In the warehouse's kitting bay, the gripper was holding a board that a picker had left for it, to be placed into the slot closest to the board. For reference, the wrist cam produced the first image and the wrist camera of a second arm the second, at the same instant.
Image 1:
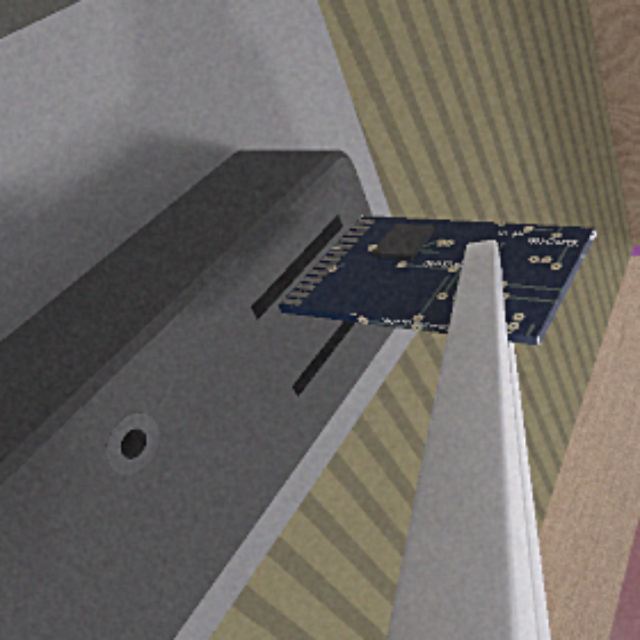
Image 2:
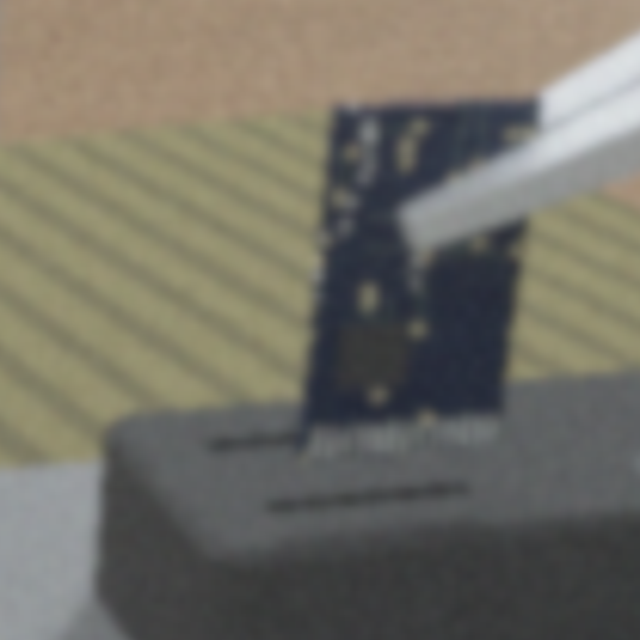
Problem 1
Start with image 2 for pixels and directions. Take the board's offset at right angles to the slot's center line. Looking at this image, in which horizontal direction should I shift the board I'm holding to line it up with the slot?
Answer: To the left.
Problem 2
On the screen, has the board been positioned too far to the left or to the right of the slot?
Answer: It has been positioned too far to the right.
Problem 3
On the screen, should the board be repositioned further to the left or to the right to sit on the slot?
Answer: It should be repositioned further to the left.
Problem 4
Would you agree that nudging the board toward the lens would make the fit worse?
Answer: Yes
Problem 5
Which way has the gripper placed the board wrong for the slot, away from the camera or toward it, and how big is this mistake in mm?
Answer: Toward the camera, 1.5 mm.
